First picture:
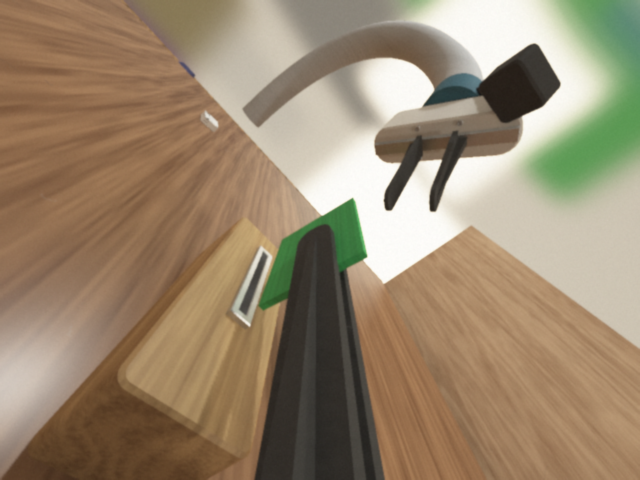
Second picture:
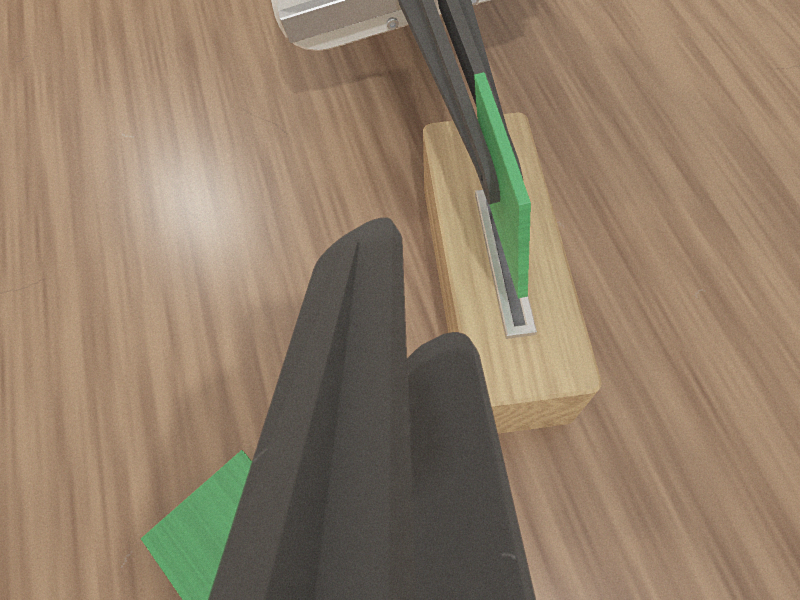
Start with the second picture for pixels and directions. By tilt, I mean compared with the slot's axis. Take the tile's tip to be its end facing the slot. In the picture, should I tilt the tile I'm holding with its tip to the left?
Yes
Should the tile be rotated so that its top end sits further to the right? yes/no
yes
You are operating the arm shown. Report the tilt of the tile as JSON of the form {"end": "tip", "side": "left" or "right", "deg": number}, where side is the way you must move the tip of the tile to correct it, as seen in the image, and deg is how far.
{"end": "tip", "side": "left", "deg": 8}
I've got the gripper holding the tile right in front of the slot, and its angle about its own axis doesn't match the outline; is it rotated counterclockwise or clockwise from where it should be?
It's rotated 2° counterclockwise from where it should be.
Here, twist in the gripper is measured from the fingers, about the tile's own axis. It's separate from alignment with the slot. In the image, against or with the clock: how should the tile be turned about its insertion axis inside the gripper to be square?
against the clock
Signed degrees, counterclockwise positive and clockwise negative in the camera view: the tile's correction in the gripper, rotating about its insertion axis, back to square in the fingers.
2°
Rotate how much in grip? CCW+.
+2°
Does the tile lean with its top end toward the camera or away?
away
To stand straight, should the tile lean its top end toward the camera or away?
toward
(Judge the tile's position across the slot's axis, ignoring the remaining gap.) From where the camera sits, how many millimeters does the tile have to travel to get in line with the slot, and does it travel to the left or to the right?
2.0 mm, to the right
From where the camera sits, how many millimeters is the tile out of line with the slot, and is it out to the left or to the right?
2.0 mm, to the left
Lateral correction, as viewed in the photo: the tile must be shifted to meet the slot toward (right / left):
Right
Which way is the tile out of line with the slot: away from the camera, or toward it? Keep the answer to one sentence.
It is out of line away from the camera.
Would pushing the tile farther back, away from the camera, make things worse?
Yes
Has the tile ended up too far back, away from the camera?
Yes
